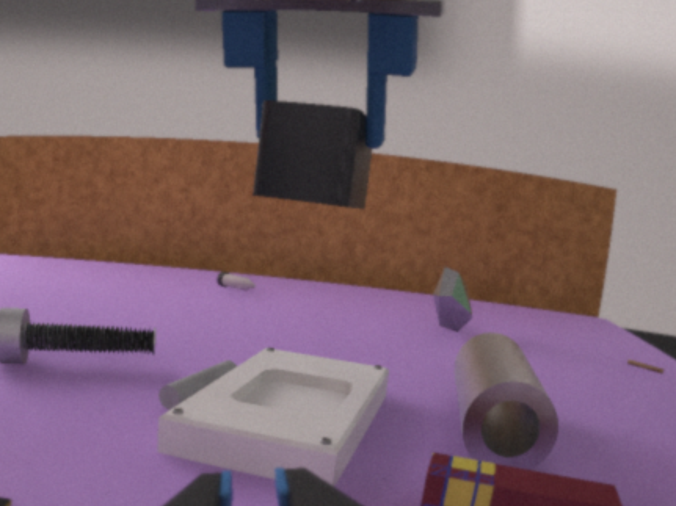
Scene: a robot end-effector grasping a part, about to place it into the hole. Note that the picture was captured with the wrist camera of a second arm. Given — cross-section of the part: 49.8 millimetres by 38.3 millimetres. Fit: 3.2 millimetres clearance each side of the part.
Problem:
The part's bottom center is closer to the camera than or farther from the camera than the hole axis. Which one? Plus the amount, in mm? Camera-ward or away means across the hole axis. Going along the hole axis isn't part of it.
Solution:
Hard to tell from this view: probably between 10.0 mm closer and 0.0 mm. I'd look again from closer, or from another side.
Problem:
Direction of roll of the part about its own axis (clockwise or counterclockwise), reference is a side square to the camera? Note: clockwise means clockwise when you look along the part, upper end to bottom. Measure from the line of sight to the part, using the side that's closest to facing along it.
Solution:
Clockwise
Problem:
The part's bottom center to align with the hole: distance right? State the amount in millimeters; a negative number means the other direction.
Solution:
0.7
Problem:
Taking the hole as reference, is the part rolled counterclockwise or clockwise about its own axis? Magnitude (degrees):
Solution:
Counterclockwise, 2 degrees
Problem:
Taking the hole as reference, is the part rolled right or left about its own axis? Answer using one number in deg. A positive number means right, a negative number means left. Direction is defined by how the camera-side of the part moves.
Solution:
2
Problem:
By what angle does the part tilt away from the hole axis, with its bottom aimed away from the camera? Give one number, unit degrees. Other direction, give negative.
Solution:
-1
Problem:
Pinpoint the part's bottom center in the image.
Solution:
(312, 202)
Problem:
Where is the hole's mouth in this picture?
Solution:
(295, 390)
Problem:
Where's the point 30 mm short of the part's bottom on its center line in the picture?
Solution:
(320, 131)
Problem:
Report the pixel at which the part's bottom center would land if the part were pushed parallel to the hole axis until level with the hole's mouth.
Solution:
(293, 392)
